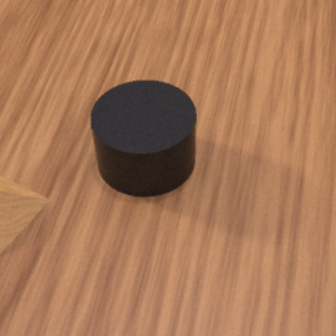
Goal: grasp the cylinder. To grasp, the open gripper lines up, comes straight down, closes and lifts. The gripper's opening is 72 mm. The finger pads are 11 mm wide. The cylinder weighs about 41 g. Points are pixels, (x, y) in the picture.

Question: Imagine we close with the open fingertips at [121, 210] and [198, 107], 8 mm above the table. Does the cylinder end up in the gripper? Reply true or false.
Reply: true
